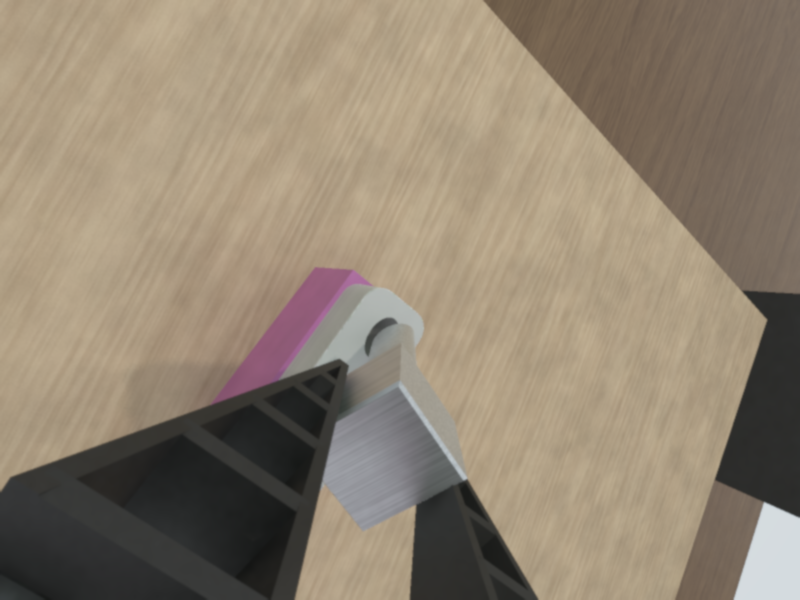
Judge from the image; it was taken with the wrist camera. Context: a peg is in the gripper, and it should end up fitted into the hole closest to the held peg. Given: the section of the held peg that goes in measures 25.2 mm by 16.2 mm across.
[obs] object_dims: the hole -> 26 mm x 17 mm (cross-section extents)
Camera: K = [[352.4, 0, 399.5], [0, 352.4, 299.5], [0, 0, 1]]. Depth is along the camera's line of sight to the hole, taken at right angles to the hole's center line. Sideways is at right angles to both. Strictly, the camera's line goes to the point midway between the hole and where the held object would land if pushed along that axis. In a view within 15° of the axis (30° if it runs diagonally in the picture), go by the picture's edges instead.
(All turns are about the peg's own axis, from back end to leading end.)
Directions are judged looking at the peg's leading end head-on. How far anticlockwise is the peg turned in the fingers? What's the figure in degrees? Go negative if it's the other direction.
+17
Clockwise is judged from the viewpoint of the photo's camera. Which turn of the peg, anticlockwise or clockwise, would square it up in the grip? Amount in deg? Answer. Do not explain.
17° anticlockwise
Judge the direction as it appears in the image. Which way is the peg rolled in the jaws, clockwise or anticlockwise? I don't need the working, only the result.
Clockwise
